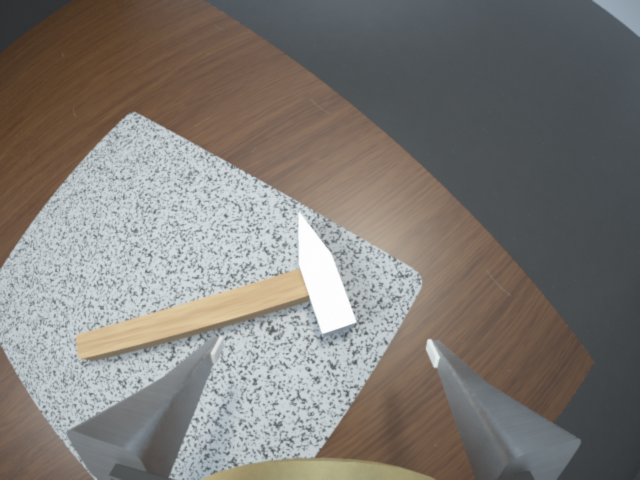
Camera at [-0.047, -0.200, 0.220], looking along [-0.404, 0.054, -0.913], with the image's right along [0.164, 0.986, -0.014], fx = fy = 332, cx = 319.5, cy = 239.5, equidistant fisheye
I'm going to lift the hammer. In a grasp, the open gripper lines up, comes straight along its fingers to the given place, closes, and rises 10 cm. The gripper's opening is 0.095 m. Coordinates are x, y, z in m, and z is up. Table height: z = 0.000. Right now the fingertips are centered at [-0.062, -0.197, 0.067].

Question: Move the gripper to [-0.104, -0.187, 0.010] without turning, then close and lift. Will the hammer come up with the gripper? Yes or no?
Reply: No

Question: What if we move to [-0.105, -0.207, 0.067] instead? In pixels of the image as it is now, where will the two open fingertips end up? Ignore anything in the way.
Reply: [200, 260] and [387, 263]

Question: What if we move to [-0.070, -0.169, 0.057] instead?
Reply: [282, 320] and [465, 318]

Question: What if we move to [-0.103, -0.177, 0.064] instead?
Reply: [257, 256] and [440, 258]

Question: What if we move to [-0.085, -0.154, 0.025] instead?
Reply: [311, 301] and [461, 300]

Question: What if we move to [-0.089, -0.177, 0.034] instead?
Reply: [270, 298] and [431, 299]

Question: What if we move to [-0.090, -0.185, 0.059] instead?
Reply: [247, 286] and [431, 288]

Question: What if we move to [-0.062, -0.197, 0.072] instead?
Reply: [221, 339] and [429, 343]
